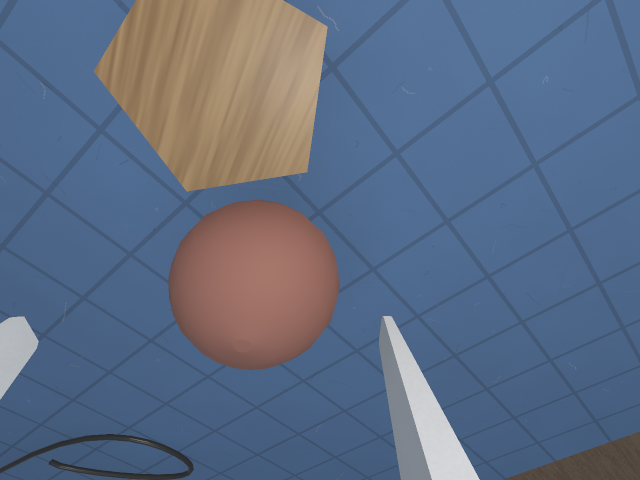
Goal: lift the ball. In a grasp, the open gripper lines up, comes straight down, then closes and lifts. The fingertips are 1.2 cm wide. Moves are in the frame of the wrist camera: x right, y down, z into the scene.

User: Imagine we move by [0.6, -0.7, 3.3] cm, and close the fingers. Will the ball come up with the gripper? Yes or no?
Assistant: Yes

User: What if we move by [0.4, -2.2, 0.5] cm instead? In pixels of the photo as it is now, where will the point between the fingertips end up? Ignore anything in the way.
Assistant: [225, 249]

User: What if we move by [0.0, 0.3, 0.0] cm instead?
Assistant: [207, 338]

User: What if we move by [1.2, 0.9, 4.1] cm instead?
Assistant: [270, 324]

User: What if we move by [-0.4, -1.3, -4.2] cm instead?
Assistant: [97, 314]

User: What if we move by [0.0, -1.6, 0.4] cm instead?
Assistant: [211, 271]
